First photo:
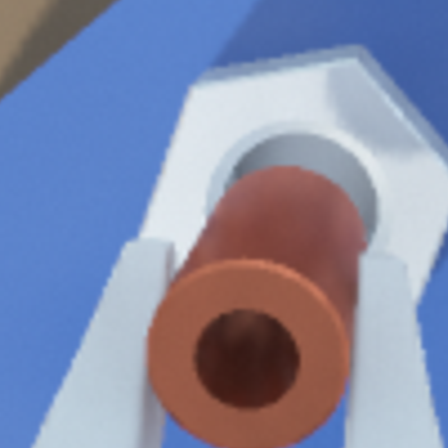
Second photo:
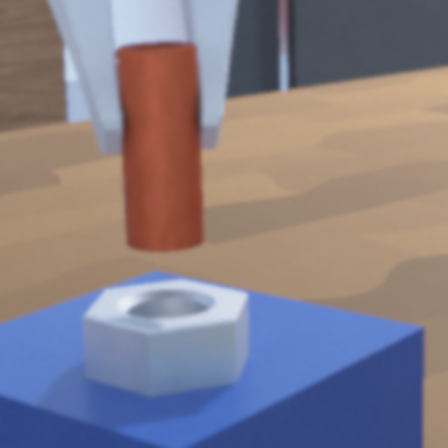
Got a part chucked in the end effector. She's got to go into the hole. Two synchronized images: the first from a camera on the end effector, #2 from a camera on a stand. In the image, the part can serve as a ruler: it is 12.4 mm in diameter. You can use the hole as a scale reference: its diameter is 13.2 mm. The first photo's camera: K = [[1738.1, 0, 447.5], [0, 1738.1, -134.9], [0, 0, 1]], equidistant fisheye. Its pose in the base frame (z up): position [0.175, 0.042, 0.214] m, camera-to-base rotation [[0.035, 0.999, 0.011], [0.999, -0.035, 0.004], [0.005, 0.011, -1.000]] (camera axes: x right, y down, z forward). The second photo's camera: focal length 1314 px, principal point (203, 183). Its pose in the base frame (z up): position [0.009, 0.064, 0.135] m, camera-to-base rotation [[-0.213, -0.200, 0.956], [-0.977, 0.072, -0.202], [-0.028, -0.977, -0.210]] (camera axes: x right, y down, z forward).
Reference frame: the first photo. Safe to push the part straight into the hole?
Yes. It's lined up and straight, so push it straight in.

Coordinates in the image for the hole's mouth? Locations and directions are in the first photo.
(298, 212)

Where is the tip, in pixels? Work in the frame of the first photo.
(286, 244)

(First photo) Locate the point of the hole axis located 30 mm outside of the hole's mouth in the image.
(262, 307)

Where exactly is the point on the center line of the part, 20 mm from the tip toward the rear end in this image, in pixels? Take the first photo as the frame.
(262, 312)

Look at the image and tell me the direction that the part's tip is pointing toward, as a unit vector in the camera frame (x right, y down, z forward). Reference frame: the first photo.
[-0.01, -0.01, 1.00]

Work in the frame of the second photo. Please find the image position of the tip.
(165, 241)

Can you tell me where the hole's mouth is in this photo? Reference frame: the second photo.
(166, 303)

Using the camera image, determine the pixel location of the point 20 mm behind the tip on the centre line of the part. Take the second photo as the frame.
(159, 116)

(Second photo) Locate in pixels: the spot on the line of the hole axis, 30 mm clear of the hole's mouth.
(160, 116)

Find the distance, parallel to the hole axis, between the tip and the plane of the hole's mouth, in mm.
10 mm

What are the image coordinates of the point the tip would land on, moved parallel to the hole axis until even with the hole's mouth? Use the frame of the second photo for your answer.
(167, 302)

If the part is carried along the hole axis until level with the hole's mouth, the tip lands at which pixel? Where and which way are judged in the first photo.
(296, 216)
